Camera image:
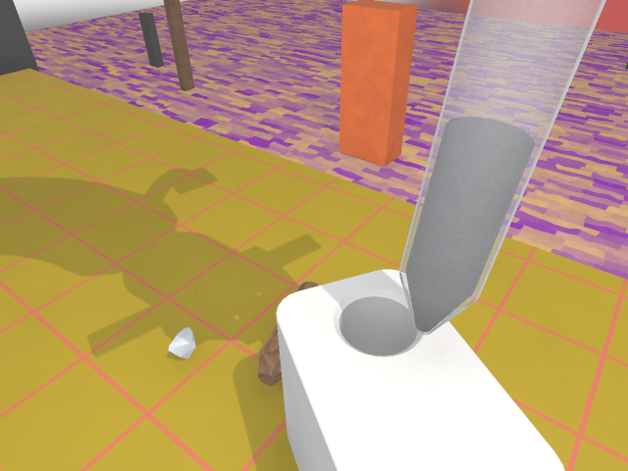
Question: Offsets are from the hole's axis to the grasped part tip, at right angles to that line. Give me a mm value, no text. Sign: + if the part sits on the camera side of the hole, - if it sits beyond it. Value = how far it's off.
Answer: 5
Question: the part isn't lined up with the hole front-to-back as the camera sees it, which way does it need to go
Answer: back, away from the camera
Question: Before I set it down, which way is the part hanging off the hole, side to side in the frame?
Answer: Right
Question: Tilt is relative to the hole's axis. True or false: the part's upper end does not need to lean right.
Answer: true
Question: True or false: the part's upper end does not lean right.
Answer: false
